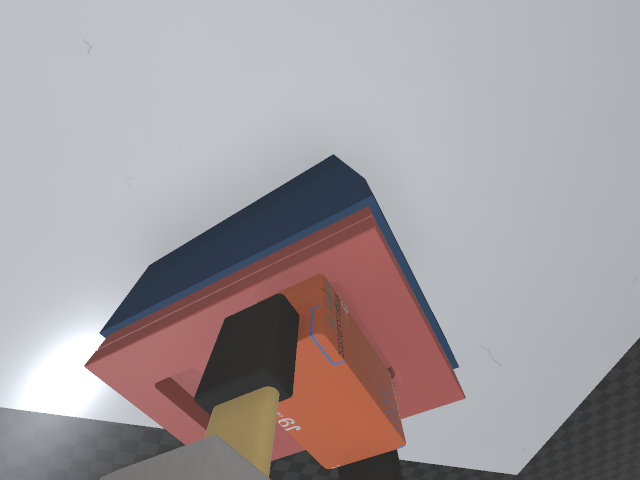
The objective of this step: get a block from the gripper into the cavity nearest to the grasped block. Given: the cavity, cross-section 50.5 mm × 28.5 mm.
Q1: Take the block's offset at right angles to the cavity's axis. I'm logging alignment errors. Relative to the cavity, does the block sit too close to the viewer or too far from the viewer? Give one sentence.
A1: It sits too close to the viewer.
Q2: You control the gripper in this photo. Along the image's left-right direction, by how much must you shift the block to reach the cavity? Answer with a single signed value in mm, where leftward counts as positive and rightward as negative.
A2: -2.8 mm
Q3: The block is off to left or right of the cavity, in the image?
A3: Left
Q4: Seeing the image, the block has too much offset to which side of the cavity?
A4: The left
